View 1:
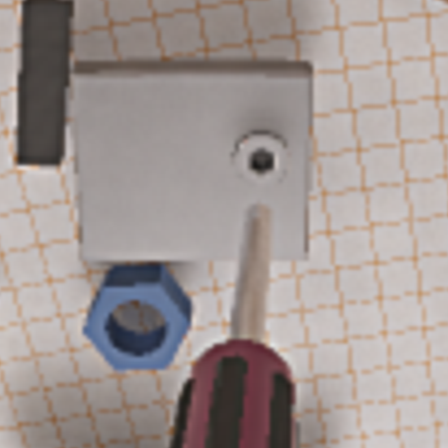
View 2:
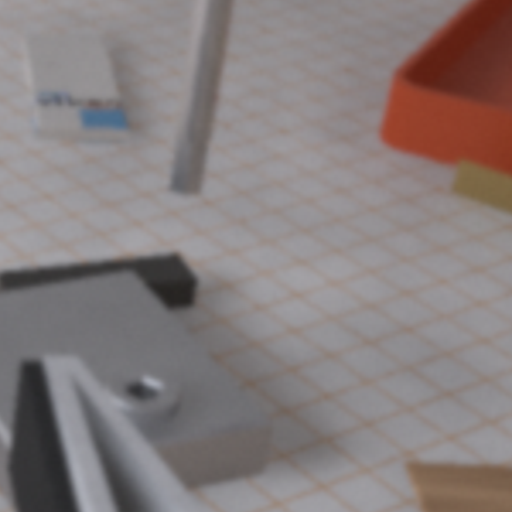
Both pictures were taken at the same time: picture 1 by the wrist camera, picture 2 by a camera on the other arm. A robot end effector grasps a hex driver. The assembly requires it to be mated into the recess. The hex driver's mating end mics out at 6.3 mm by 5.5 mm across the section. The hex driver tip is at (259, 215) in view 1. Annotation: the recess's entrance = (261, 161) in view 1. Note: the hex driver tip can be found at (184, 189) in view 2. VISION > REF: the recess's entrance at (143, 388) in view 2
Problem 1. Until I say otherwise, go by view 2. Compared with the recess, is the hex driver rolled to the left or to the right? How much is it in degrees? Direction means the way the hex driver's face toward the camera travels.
Can't tell exactly from this view: somewhere between 21° left and 19° right. A closer look or another angle would help.
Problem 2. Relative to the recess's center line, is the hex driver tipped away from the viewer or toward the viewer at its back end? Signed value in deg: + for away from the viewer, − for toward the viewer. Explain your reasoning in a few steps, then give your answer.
If it were straight, the hex driver would be seen about 63° from end-on
It's seen about 66° from end-on
Its back end leans 66 - 63 = 3° away from the viewer, so its tip points toward the viewer
=> 3
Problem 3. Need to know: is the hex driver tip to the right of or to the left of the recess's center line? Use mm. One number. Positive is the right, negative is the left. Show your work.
Tip at (184, 189), recess at (143, 388)
Gap along the axis ≈ 41.8 mm
Pushed straight in, it lands at (154, 383)
Its miss has a component of 10.3 px to the right
Scale that way ≈ 5.35 px/mm
Offset = 10.3 / 5.35 = 1.9 mm
=> 1.9
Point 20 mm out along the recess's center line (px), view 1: (262, 190)
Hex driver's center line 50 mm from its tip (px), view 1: (248, 318)
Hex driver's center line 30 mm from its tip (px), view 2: (209, 24)
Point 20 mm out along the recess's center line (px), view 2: (156, 300)
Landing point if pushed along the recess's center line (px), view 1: (257, 150)
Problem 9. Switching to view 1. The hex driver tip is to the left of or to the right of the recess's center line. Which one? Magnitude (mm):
Left, 0.9 mm
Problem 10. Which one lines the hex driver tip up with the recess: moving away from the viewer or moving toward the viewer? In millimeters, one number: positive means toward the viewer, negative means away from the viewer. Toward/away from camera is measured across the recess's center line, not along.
-2.9
